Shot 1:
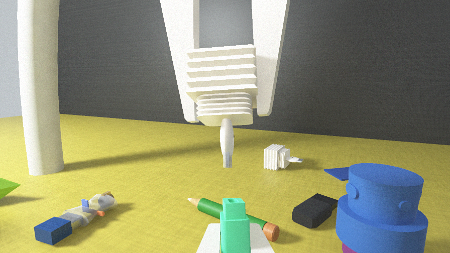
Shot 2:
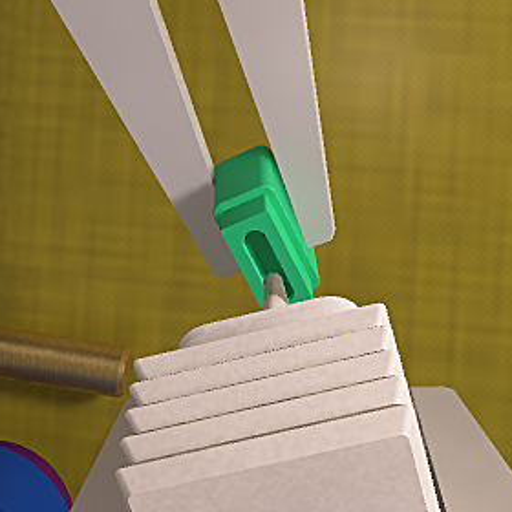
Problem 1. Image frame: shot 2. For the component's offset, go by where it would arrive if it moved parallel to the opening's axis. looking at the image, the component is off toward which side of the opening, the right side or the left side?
the right side

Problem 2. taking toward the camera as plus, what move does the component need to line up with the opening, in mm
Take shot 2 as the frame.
-1 mm

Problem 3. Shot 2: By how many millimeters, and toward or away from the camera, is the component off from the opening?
1 mm toward the camera.

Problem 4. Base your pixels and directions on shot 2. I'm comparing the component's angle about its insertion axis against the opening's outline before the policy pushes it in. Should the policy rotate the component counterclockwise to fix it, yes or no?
Yes.

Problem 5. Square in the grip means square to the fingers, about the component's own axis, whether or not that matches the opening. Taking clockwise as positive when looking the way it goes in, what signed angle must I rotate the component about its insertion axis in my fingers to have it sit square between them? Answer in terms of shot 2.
13°

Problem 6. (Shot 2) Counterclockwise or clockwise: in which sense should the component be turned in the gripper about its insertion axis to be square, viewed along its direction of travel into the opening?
Clockwise
